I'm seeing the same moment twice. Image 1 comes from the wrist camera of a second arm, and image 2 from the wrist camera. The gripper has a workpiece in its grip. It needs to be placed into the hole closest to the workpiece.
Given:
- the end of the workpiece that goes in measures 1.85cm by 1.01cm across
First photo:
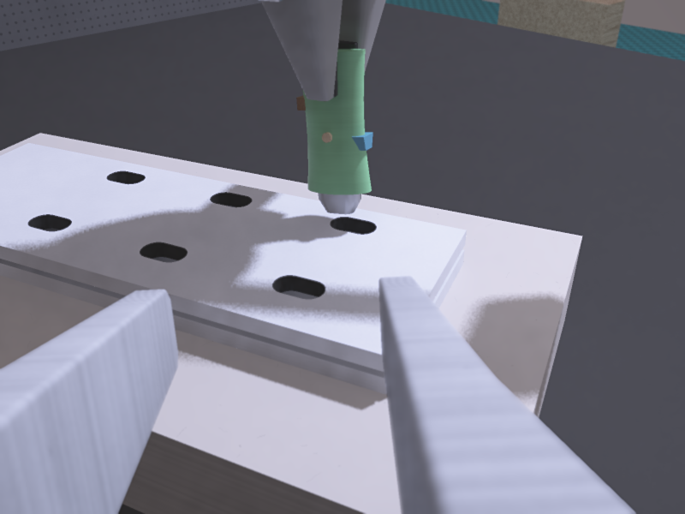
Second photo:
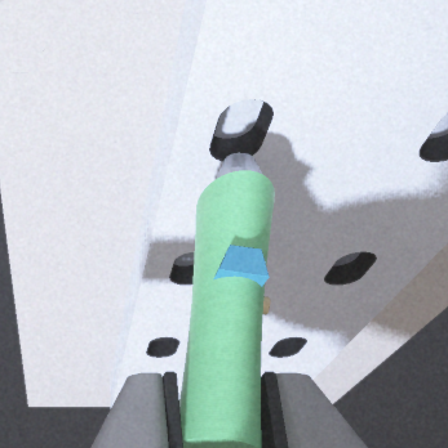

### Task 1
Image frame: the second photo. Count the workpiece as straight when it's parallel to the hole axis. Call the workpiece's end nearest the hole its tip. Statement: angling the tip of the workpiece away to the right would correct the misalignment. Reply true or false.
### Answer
false
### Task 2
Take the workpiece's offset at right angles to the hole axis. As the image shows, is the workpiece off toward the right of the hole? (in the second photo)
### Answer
No
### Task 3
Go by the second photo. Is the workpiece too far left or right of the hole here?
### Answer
left
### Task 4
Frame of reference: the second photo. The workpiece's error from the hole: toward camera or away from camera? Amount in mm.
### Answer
Away from camera, 5.3 mm.
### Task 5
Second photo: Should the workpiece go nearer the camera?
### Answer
Yes
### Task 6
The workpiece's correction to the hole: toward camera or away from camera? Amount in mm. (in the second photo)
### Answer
Toward camera, 5.3 mm.
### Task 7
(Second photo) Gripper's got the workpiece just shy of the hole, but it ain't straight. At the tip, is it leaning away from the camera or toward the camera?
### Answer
Toward
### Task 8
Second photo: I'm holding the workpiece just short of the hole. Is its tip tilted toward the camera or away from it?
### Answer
Toward the camera.
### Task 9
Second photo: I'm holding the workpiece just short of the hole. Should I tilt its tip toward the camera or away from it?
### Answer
Away from the camera.
